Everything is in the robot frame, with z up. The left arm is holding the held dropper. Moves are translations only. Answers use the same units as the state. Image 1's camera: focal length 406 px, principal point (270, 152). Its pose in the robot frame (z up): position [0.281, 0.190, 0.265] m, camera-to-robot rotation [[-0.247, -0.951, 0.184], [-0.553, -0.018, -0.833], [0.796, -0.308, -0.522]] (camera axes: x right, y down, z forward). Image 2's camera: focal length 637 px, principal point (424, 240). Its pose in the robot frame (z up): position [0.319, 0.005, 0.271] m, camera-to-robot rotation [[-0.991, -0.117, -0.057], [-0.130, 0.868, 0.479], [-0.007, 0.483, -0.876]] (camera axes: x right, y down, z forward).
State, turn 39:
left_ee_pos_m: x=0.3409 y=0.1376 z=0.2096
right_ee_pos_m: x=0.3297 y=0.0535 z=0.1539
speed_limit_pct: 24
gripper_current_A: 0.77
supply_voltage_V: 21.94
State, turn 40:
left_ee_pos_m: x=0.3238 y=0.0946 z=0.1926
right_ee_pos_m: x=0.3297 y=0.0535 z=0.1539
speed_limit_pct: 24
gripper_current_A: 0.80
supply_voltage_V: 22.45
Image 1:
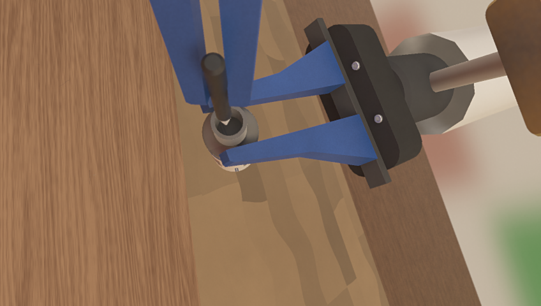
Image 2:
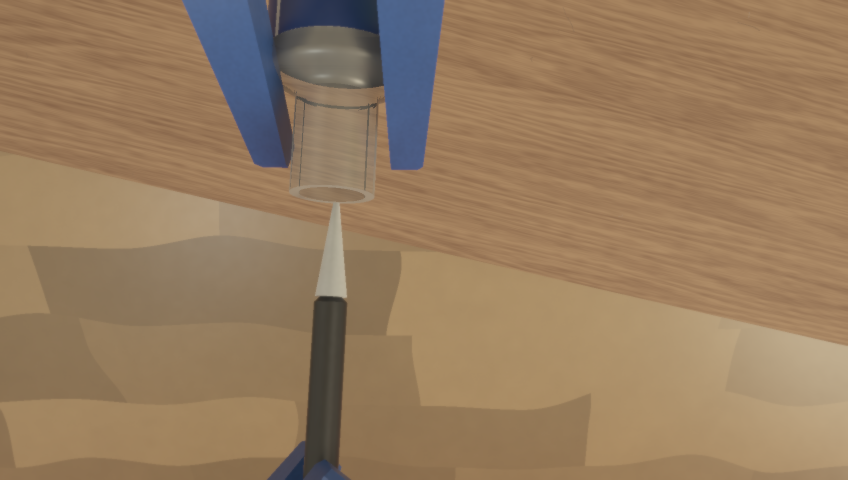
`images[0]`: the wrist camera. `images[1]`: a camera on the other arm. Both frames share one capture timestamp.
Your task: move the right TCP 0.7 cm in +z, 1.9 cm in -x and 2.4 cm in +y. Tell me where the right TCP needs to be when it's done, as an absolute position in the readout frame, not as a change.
x=0.3107 y=0.0775 z=0.1609
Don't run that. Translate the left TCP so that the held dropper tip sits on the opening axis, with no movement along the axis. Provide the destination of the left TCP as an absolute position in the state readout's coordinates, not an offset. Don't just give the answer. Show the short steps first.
Now at x=0.3238 y=0.0946 z=0.1926
Move by x=0.0008 y=-0.0008 z=0.0012
x: 0.3238 + 0.0008 = 0.3246
y: 0.0946 - 0.0008 = 0.0938
z: 0.1926 + 0.0012 = 0.1938
Final answer: x=0.3246 y=0.0938 z=0.1938
